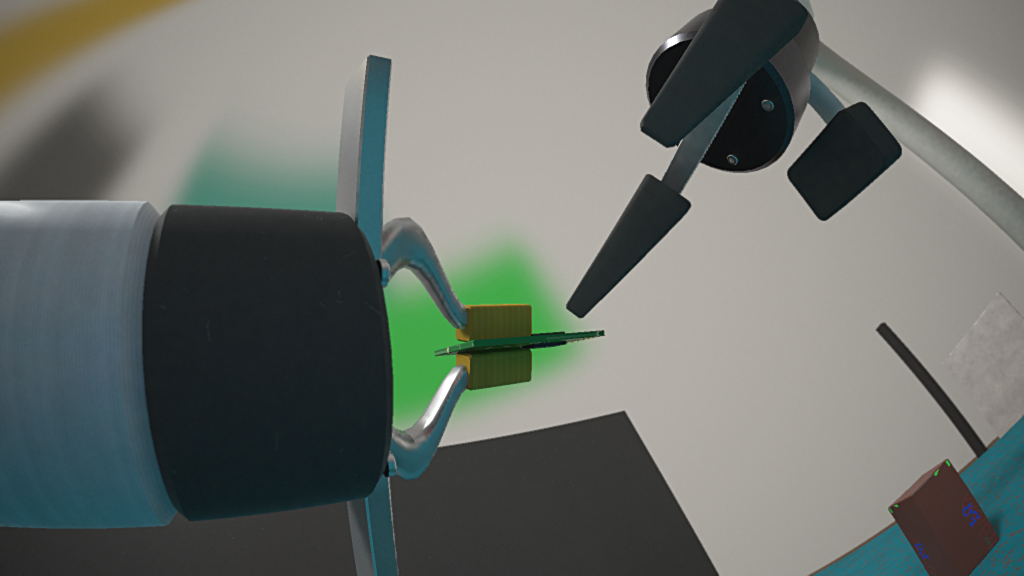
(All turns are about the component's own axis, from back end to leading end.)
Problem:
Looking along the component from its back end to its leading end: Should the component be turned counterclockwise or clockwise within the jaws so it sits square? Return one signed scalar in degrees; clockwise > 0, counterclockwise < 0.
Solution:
13
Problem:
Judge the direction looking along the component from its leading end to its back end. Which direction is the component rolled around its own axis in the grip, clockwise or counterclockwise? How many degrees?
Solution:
13° clockwise
